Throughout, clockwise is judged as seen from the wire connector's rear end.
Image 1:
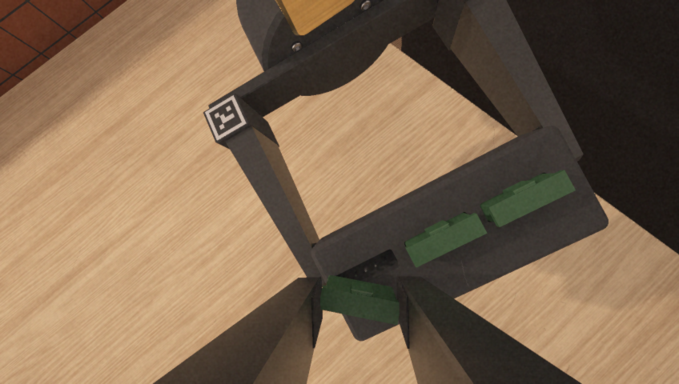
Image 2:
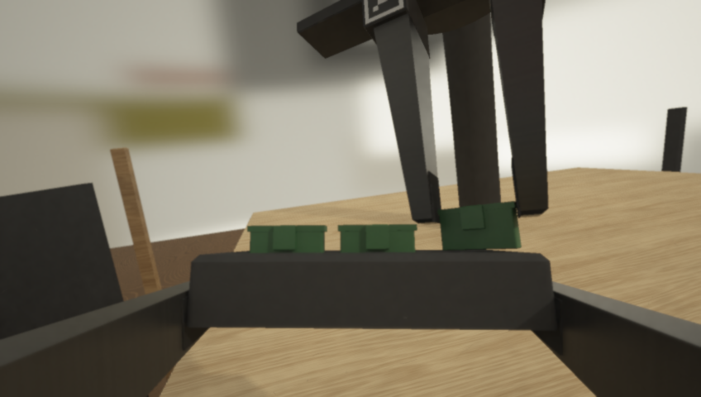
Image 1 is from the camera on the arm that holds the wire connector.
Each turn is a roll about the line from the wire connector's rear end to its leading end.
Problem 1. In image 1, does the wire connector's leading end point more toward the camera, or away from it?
away
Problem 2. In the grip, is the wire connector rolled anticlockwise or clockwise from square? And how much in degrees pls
clockwise, 11°
